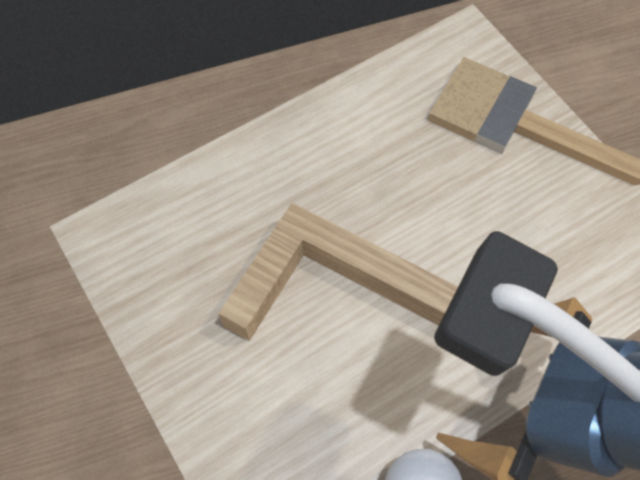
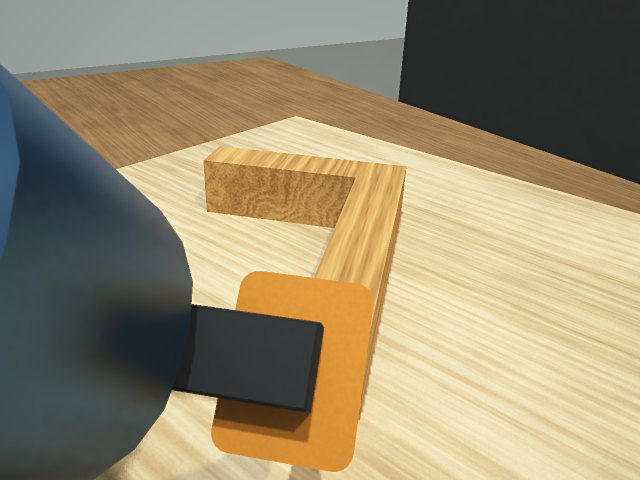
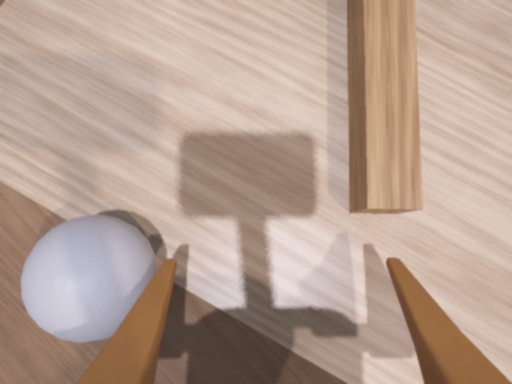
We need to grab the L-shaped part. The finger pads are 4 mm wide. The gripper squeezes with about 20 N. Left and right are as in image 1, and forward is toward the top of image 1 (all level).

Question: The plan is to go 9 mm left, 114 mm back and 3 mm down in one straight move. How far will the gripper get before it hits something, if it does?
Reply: About 7 mm
